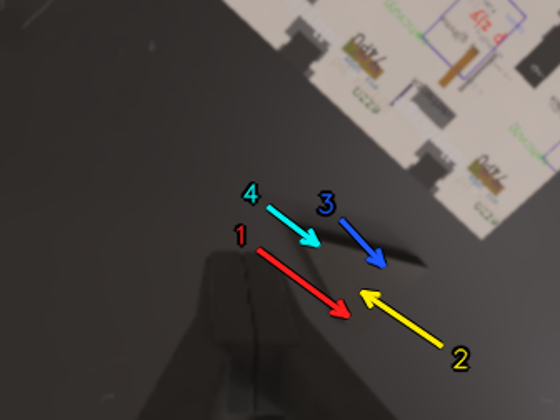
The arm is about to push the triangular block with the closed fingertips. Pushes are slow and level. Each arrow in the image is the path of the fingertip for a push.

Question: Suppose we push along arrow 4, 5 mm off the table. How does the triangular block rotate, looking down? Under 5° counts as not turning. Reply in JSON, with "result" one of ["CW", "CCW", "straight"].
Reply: {"result": "straight"}
